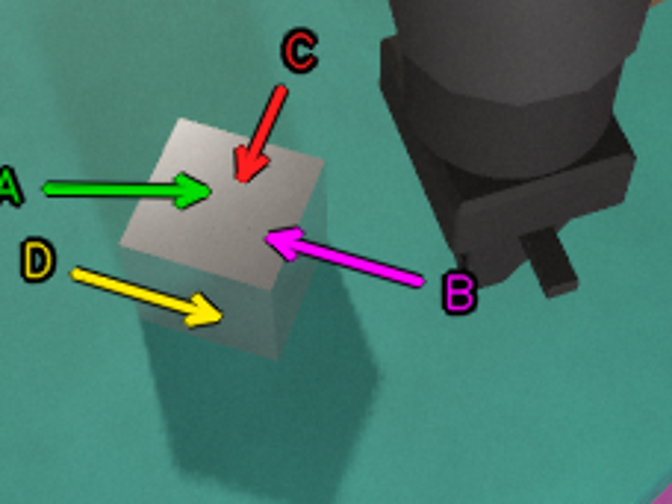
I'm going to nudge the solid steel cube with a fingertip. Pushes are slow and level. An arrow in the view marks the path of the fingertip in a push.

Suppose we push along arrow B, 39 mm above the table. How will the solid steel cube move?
It slides along with almost no turn.
